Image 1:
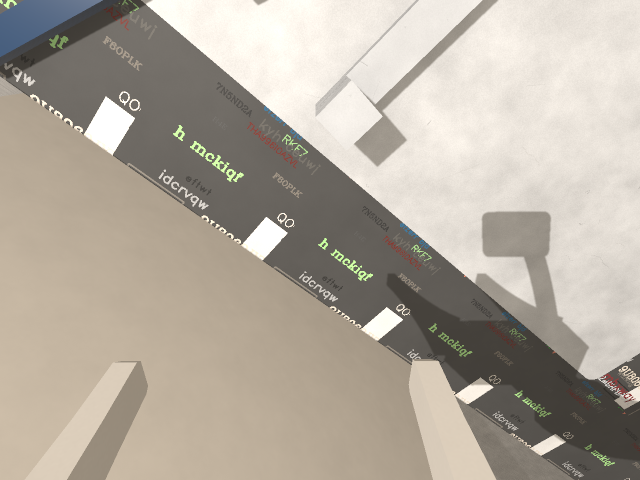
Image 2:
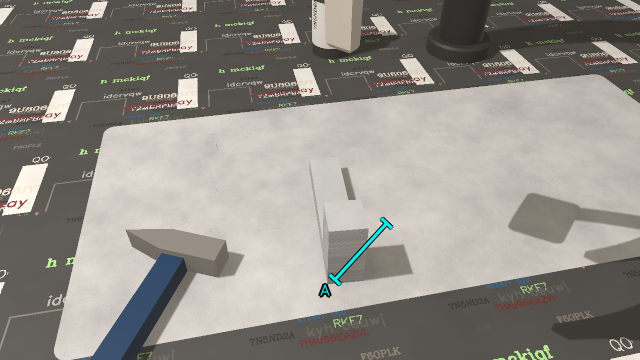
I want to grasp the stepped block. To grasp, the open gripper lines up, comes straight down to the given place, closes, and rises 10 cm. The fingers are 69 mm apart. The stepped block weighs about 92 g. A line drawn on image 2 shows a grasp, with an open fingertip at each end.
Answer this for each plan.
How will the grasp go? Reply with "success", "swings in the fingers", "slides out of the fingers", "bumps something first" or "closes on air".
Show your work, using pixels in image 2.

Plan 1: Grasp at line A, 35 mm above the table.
Open fingertips: [334, 279] and [386, 223]
Way in: clear.
The fingers overlap it by 26 mm from their tips.
They meet a corner or a slope.
That's too steep for friction to hold.
Answer: slides out of the fingers
